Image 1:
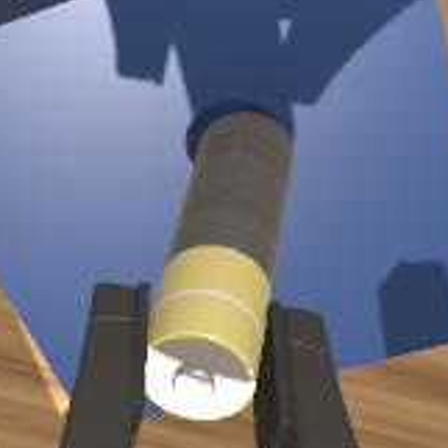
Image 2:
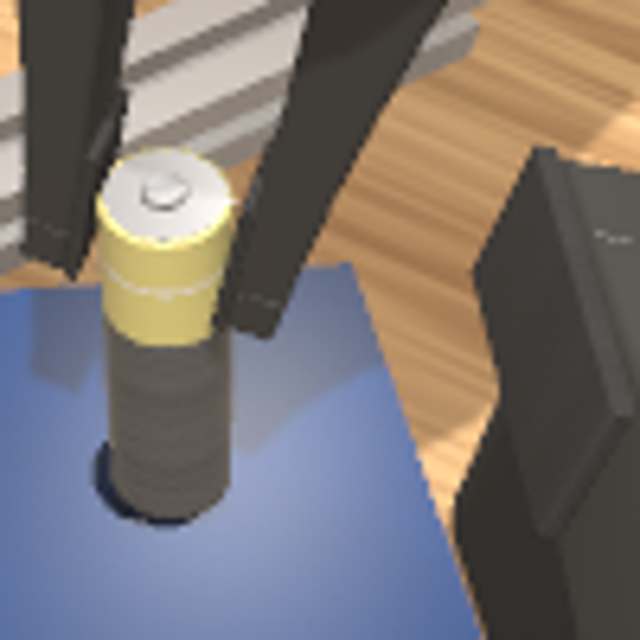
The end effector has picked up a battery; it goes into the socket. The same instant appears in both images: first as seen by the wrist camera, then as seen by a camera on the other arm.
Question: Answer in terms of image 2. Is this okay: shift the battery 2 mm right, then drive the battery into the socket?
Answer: No. That move goes the wrong way. Tilt the battery's tail end 9 degrees right, pivoting on its leading end. Shift the battery 2 mm left. Then slide it straight in.
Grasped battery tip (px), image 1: (246, 151)
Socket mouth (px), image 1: (233, 141)
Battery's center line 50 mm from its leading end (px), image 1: (194, 379)
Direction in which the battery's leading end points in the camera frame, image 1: [0.21, -0.65, 0.73]
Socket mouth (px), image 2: (152, 477)
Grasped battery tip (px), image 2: (171, 472)
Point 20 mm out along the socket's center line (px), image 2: (176, 382)
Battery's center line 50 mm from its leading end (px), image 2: (164, 194)
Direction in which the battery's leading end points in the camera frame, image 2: [0.14, 0.69, 0.71]
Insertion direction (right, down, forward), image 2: [-0.01, 0.66, 0.75]
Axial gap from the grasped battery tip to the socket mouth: 2 mm
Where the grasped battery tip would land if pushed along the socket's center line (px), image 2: (168, 482)
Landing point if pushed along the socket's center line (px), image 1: (246, 143)

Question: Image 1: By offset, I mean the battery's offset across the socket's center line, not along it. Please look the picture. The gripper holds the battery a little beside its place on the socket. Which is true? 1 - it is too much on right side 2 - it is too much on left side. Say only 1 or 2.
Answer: 1

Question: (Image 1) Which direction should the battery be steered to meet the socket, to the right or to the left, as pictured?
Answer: It should be steered to the left.
